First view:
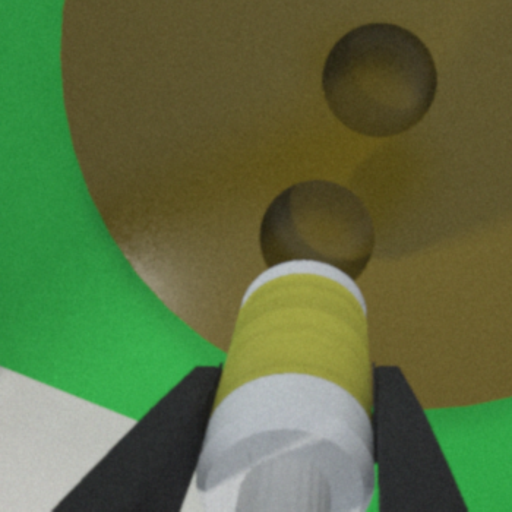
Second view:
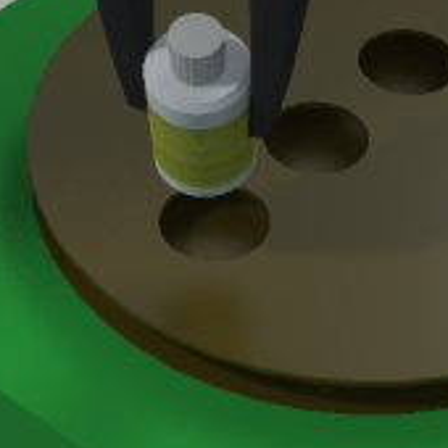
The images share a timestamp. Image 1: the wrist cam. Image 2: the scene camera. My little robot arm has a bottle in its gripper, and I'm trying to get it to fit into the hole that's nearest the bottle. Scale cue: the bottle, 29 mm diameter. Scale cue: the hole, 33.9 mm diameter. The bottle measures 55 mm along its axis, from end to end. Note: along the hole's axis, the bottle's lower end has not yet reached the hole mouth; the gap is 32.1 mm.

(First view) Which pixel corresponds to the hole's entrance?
[316, 237]
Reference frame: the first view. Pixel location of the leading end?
[304, 310]
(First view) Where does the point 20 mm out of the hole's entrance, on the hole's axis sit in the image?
[310, 262]
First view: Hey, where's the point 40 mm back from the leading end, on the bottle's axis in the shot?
[287, 472]
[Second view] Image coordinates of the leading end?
[205, 157]
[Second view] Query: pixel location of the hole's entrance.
[214, 220]
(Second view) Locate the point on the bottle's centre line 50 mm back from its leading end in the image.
[196, 48]
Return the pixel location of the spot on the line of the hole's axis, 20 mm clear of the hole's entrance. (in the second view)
[214, 172]
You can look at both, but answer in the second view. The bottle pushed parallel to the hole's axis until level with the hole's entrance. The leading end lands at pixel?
[206, 236]
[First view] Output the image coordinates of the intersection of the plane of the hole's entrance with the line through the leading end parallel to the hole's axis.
[315, 261]
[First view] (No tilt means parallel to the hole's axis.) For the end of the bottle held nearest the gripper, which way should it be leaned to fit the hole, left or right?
left
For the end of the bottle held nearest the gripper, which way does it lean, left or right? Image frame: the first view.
right
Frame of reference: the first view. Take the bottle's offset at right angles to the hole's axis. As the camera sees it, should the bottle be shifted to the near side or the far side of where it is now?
the near side
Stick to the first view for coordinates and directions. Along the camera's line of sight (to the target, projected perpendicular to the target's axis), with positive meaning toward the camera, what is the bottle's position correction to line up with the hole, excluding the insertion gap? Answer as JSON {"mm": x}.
{"mm": 6.8}
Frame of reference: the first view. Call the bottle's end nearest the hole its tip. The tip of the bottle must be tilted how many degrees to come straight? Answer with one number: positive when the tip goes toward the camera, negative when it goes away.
-12°
